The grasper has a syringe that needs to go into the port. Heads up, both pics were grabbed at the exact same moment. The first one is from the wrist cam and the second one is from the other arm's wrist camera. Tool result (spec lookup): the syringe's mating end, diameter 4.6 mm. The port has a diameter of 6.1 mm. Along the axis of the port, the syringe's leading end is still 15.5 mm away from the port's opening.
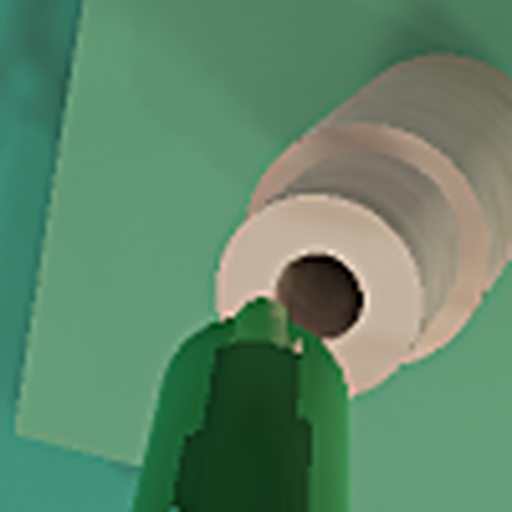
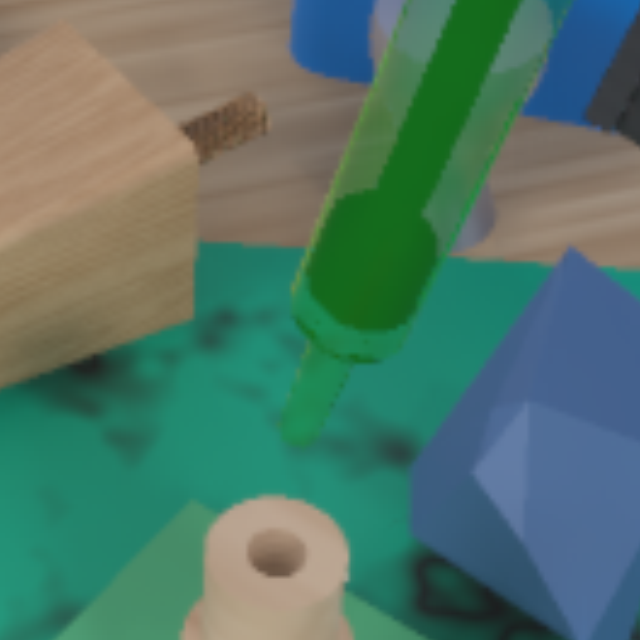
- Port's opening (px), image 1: [318, 297]
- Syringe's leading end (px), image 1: [263, 326]
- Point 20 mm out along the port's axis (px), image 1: [244, 377]
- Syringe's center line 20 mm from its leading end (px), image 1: [252, 422]
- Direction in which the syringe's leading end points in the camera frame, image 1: [0.00, -0.17, 0.99]
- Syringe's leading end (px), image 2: [297, 430]
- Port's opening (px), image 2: [276, 552]
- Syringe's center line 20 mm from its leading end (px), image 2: [360, 289]
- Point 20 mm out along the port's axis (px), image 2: [290, 411]
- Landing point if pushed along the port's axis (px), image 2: [286, 538]
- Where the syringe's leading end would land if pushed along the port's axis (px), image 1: [320, 267]
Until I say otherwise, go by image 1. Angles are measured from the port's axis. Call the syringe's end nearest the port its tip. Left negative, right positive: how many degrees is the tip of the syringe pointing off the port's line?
-12°
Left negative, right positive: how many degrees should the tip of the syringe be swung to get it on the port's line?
12°
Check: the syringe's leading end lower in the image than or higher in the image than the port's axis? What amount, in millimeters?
2.1 mm higher
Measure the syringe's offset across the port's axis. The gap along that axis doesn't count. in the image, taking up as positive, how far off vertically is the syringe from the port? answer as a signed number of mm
+2.1 mm
